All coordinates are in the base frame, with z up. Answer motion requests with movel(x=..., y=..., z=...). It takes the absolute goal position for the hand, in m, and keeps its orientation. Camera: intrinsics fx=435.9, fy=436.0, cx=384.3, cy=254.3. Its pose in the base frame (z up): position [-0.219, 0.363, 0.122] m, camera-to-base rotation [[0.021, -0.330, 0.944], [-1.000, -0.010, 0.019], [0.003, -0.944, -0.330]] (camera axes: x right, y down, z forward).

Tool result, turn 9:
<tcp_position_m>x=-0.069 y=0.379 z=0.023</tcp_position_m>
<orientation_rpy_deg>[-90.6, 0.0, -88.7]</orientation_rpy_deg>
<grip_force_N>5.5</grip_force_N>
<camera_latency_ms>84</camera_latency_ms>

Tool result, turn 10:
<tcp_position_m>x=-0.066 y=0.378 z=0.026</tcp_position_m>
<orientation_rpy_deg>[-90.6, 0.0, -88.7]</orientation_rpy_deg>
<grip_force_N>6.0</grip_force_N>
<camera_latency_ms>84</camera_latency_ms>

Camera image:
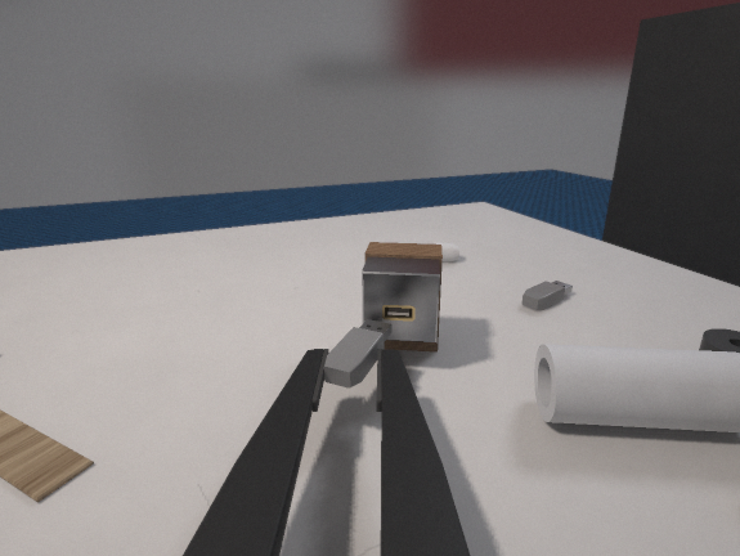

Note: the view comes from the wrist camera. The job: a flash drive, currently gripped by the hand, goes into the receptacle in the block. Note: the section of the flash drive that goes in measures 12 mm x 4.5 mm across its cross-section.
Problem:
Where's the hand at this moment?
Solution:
x=-0.066 y=0.378 z=0.026

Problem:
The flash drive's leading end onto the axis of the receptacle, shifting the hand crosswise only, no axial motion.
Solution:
movel(x=-0.067, y=0.370, z=0.030)

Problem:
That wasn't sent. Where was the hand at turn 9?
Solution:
x=-0.069 y=0.379 z=0.023

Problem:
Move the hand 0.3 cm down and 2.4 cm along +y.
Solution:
movel(x=-0.066, y=0.402, z=0.023)
